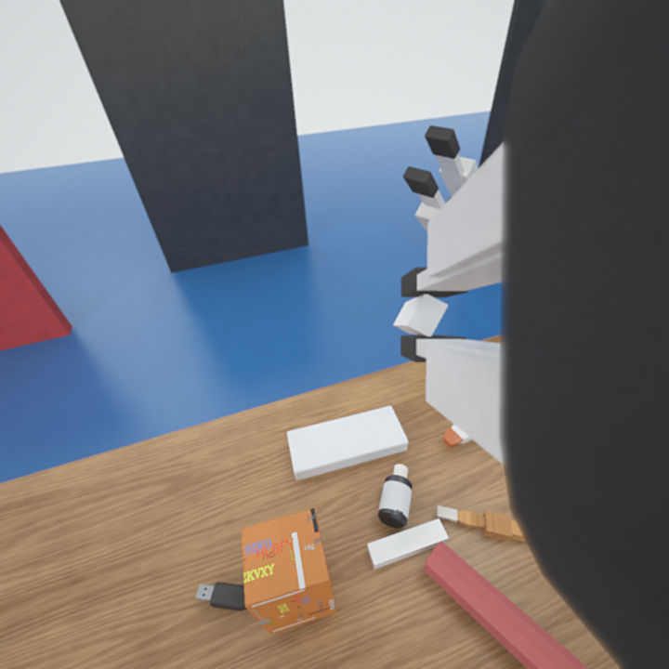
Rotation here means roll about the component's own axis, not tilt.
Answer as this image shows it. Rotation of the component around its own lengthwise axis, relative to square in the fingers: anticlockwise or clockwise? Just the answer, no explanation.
clockwise

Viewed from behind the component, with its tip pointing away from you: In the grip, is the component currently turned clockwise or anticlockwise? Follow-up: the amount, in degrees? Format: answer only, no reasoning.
clockwise, 28°

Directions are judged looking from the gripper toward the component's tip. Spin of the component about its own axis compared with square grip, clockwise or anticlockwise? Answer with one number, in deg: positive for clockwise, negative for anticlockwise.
28
